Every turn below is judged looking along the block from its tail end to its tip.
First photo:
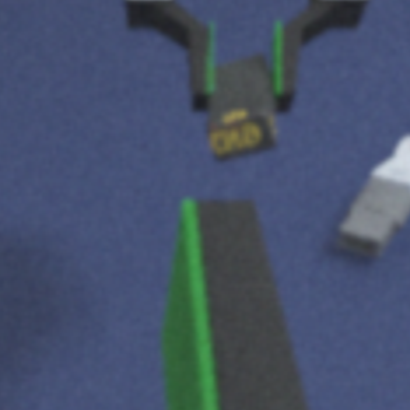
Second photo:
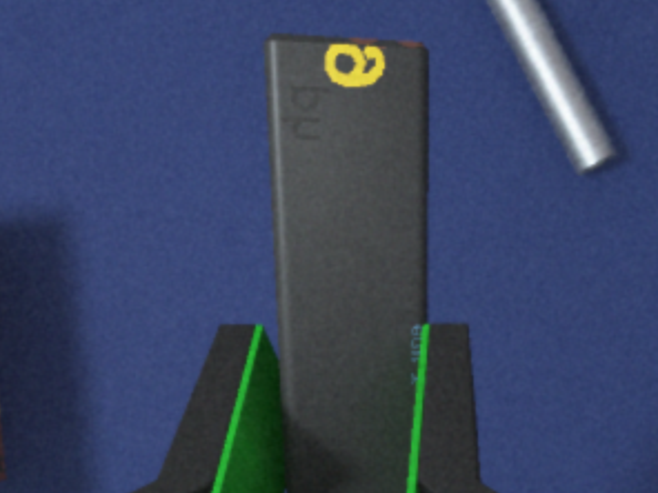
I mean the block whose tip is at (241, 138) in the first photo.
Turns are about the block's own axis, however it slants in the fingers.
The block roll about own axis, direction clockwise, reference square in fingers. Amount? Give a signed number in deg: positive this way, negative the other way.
18
